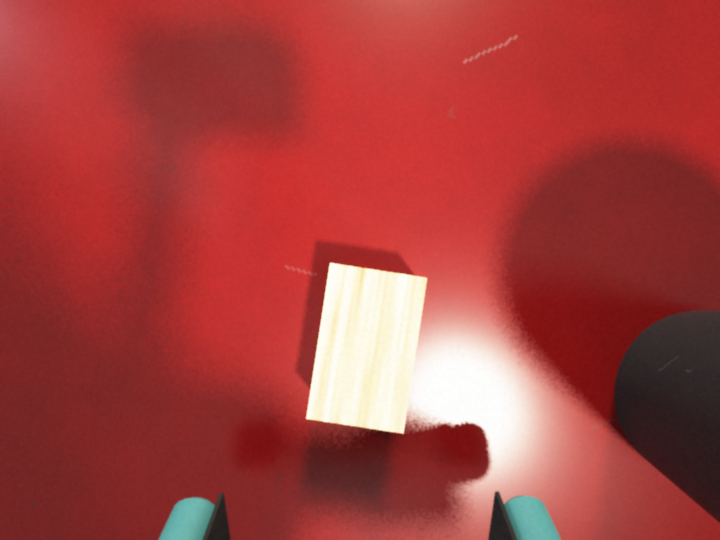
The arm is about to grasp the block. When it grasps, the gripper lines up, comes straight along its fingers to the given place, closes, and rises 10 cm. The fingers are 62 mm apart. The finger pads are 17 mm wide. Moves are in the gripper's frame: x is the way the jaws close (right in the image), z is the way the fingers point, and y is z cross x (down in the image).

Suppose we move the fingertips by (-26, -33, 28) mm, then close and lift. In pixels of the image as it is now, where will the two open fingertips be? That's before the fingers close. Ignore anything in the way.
(148, 336) and (376, 335)

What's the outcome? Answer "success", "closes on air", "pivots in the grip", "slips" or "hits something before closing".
hits something before closing
